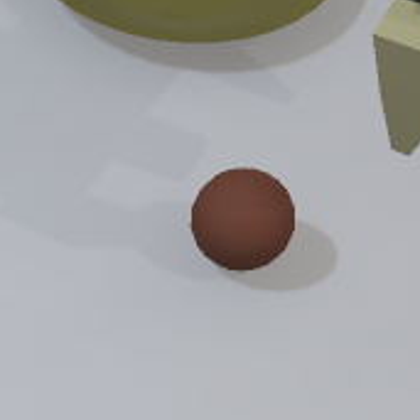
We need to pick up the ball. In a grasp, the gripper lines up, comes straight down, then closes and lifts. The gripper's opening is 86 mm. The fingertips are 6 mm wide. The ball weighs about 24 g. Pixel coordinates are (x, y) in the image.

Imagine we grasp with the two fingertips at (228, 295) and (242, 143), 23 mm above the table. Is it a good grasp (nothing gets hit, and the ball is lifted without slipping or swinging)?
Yes
